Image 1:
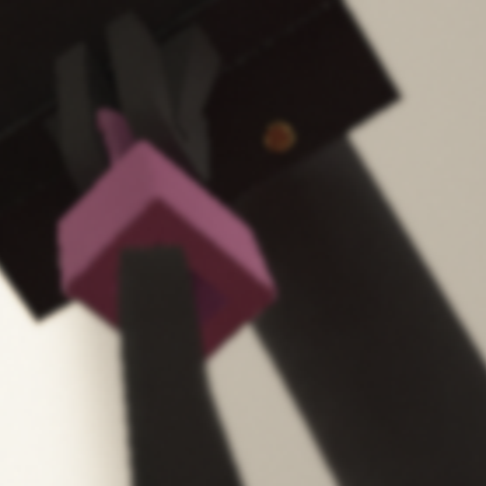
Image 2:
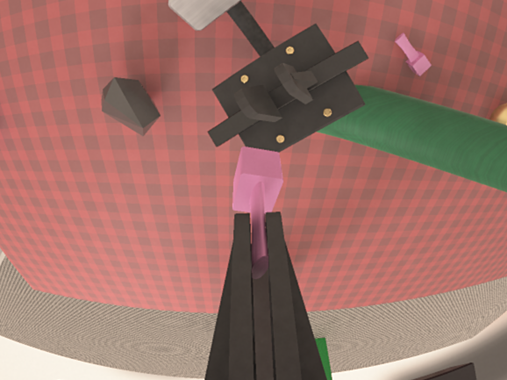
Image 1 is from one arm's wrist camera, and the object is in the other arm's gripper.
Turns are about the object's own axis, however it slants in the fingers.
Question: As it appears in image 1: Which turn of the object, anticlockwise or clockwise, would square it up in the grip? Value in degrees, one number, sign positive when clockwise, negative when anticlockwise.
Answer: +15

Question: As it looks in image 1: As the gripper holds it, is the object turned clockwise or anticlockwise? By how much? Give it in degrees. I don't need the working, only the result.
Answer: 15 degrees anticlockwise

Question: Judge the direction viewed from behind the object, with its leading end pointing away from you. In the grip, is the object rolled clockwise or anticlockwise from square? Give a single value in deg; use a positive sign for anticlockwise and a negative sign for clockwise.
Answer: -15

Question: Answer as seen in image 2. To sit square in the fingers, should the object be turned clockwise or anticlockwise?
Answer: Anticlockwise
